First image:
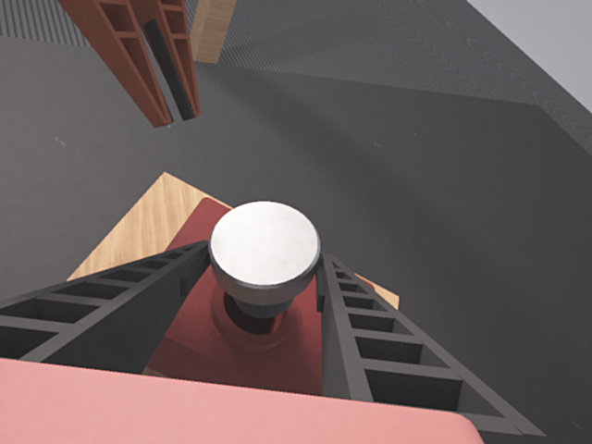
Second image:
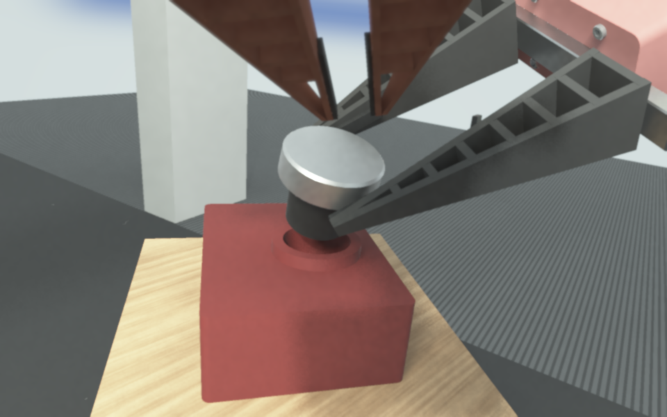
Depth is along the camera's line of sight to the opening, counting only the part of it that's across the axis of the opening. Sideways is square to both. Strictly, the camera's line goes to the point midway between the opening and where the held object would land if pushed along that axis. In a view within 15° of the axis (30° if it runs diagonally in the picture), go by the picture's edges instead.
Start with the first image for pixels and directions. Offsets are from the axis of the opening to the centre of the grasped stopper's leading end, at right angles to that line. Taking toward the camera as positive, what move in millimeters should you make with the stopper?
0.9 mm

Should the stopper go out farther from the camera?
No

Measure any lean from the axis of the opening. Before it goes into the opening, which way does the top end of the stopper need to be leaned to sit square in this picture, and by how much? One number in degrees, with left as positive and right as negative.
-18°

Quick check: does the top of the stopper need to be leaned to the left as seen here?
No.

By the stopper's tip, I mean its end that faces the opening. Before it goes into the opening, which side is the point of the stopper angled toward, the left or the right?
It's angled toward the right.
